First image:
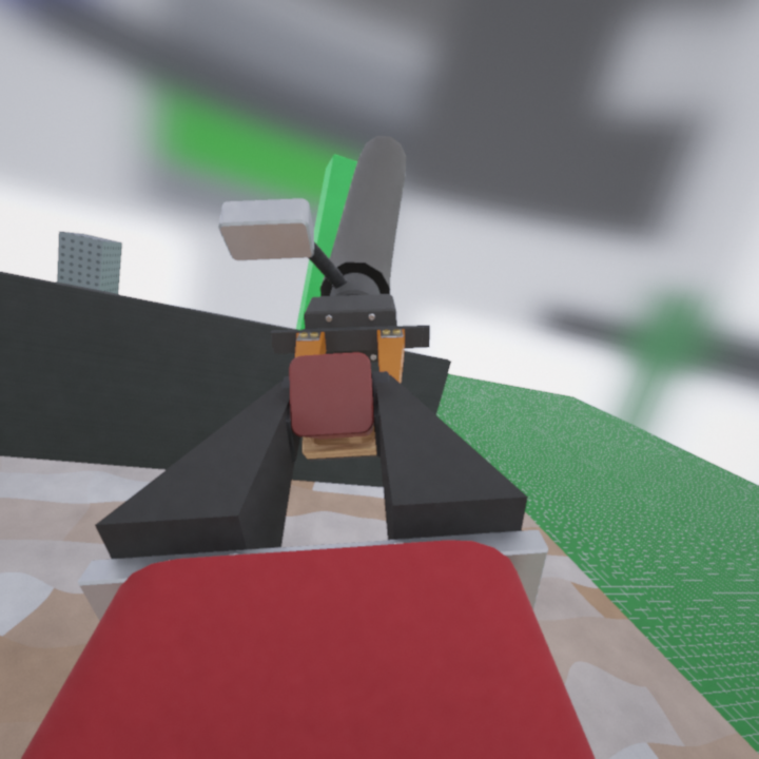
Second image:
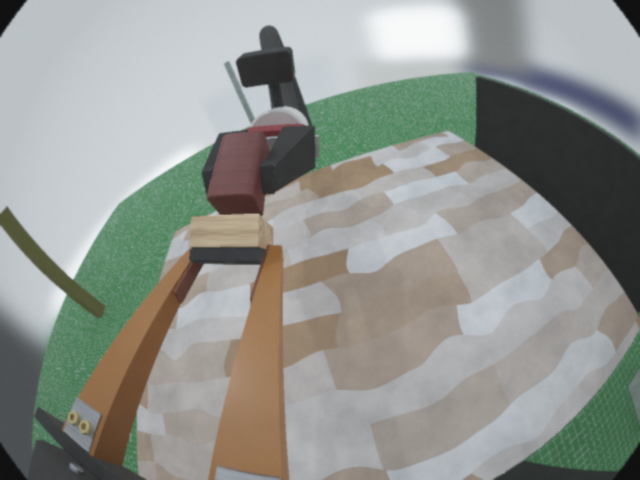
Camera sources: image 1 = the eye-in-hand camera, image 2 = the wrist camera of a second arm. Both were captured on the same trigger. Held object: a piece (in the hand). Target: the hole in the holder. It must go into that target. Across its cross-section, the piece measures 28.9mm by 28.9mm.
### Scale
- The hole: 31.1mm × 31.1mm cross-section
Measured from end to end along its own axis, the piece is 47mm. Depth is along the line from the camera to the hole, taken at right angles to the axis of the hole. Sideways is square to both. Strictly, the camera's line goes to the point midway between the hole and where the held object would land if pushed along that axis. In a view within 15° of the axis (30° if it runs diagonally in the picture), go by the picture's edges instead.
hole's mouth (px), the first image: (341, 412)
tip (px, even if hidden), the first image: (341, 406)
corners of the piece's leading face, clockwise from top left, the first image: (311, 379), (369, 376), (372, 434), (312, 438)
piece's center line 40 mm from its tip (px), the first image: (333, 396)
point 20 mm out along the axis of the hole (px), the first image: (338, 398)
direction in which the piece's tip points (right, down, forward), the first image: [-0.02, 0.16, 0.99]
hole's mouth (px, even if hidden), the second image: (235, 222)
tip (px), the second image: (235, 207)
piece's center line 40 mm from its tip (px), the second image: (245, 154)
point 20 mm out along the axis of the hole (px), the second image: (237, 189)
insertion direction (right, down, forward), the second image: [0.01, 0.99, -0.12]
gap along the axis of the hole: 9 mm
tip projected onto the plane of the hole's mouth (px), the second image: (234, 222)
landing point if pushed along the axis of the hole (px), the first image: (342, 412)
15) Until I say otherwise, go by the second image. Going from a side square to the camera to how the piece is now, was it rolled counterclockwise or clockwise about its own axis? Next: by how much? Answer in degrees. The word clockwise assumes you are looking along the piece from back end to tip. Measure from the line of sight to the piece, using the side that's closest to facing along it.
clockwise, 22.8 deg
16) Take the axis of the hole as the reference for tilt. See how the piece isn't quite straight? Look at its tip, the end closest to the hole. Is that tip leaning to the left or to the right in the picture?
Left
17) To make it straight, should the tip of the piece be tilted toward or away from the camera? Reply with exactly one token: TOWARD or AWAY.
AWAY
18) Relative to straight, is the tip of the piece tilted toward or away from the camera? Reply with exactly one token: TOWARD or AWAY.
TOWARD
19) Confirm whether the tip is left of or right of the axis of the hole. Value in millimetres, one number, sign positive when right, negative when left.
-1
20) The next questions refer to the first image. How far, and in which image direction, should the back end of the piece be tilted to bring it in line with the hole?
3.2° to the right
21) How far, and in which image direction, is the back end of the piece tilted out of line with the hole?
3.2° to the left
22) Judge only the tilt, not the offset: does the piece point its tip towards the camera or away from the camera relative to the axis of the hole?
away
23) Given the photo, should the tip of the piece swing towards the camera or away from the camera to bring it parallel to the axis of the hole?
towards
